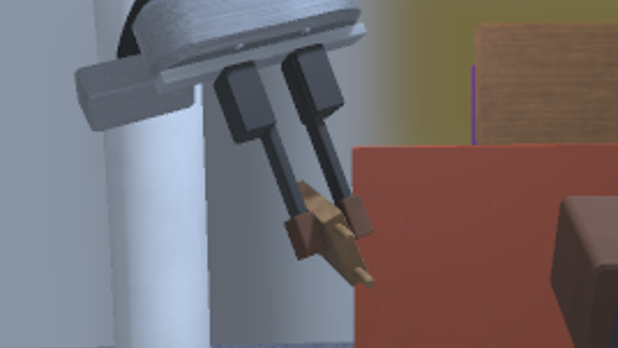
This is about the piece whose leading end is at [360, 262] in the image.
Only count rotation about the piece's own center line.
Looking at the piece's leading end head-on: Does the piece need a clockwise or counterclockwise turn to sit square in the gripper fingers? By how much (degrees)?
15 degrees clockwise
